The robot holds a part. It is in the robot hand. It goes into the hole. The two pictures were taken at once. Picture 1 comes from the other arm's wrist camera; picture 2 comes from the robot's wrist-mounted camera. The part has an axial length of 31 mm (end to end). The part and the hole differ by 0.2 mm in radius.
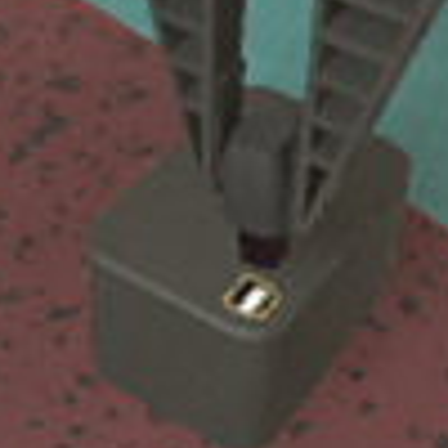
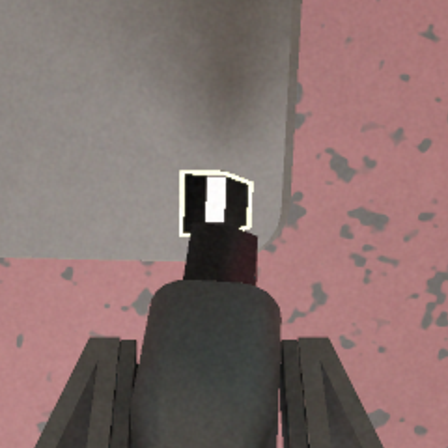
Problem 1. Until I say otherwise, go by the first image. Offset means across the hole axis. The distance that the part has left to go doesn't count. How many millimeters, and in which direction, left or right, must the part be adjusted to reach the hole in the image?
1.8 mm, left

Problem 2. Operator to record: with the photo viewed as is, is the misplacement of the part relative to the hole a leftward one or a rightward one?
Rightward

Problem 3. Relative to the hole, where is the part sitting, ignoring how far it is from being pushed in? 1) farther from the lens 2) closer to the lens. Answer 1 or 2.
1

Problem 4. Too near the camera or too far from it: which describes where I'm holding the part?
Too far from it.

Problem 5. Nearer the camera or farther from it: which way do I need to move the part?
Nearer the camera.

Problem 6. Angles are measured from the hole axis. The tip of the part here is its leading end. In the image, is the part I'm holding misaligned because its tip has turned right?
Yes

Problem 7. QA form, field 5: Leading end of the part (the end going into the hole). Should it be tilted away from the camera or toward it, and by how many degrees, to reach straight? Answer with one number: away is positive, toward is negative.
2°

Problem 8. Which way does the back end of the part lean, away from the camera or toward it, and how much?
Away from the camera, 2 degrees.

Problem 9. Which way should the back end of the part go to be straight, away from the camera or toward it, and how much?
Toward the camera, 2 degrees.
